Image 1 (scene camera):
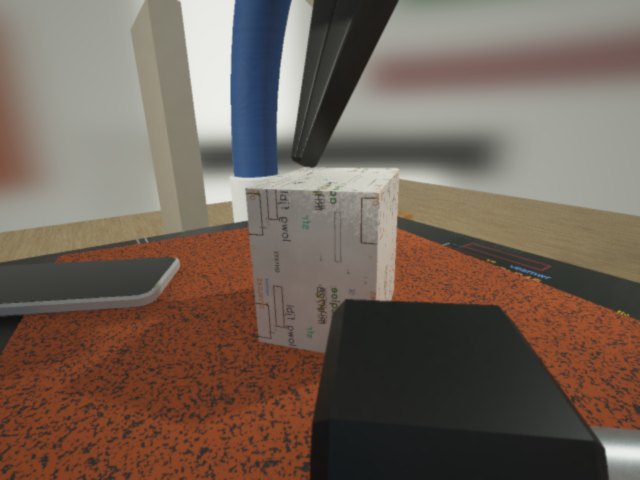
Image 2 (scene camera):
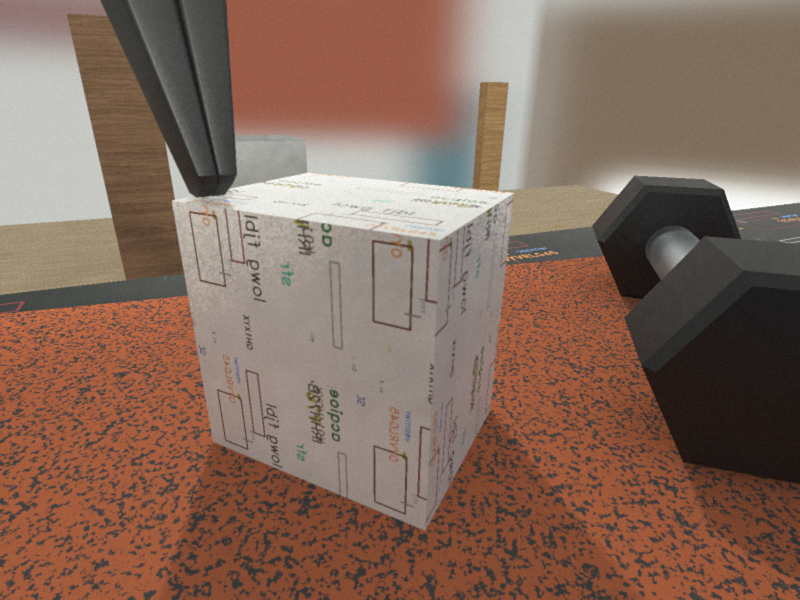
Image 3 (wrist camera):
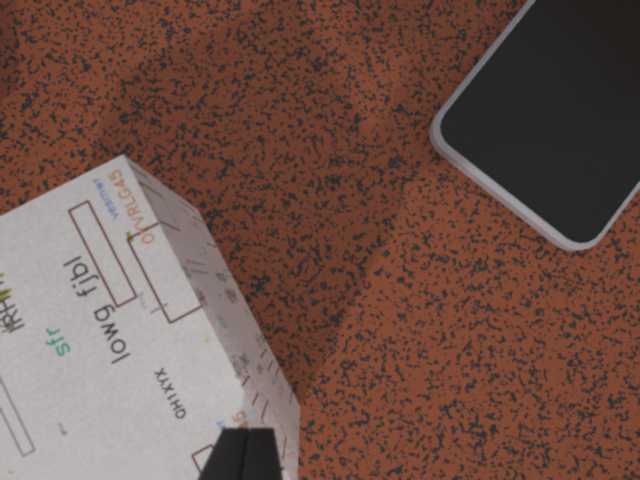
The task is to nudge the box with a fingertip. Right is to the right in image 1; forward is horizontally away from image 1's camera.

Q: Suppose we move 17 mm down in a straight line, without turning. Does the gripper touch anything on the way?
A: Yes
